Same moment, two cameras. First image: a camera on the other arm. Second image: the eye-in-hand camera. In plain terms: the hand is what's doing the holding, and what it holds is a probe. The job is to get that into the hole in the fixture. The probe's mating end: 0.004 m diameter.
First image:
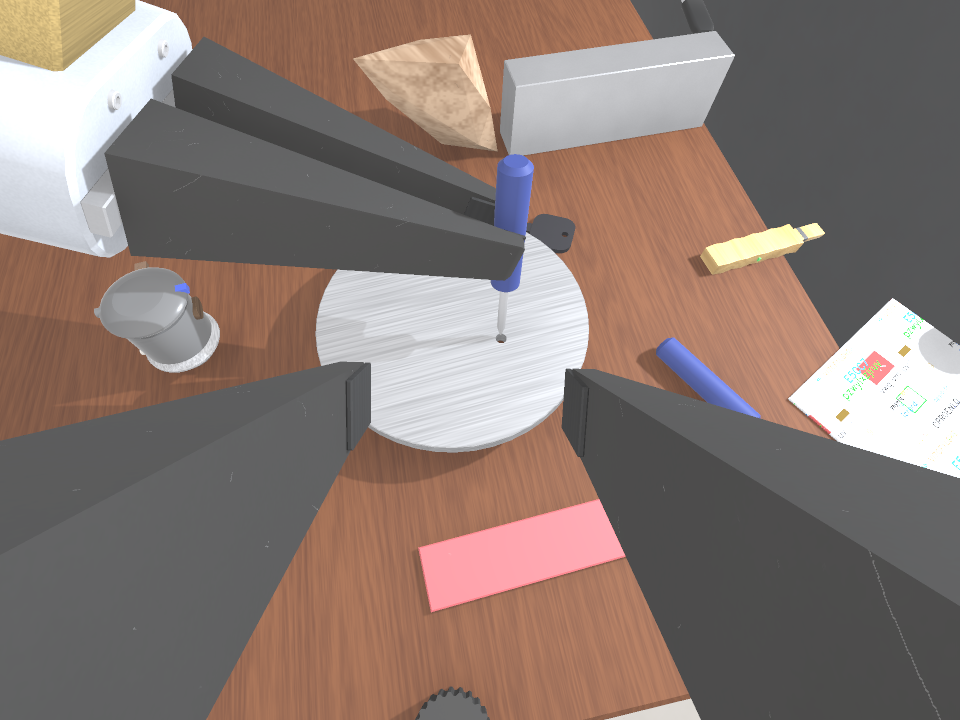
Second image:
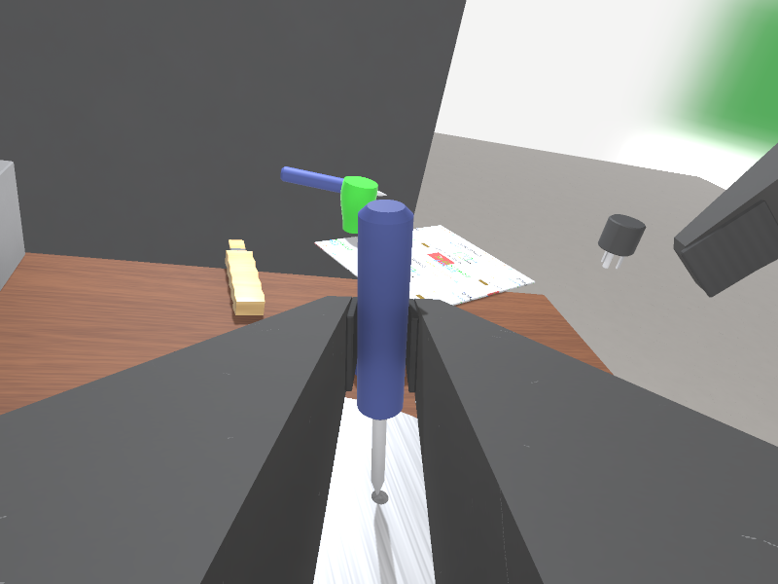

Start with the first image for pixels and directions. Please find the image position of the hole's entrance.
(501, 338)

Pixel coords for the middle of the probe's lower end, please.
(500, 334)

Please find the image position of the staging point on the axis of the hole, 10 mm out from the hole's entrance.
(502, 327)

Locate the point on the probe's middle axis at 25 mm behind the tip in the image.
(503, 297)

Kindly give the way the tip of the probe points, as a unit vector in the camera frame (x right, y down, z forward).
[-0.02, 0.61, 0.79]

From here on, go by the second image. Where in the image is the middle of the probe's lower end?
(377, 494)

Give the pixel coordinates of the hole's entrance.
(379, 497)

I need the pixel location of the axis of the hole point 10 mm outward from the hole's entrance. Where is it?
(386, 473)

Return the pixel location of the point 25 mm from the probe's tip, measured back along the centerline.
(379, 430)

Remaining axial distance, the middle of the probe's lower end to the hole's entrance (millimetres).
1.6 mm

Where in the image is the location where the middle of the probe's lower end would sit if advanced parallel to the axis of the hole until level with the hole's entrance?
(376, 497)

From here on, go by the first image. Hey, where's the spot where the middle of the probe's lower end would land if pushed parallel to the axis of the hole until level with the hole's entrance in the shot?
(500, 336)

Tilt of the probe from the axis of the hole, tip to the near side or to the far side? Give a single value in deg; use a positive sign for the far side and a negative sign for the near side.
-10

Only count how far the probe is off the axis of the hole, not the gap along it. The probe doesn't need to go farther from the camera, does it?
No, it doesn't.

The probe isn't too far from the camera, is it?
Yes, it is.

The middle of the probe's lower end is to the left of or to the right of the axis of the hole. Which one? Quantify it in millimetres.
0.5 mm left

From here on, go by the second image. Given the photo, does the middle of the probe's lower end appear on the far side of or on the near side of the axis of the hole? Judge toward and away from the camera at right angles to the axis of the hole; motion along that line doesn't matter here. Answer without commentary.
Near side

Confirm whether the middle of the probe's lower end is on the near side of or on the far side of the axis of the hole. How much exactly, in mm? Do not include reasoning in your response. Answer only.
0.7 mm to the near side

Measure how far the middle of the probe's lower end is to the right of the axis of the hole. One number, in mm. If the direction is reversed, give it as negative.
-1.0

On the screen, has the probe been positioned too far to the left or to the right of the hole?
It has been positioned too far to the left.
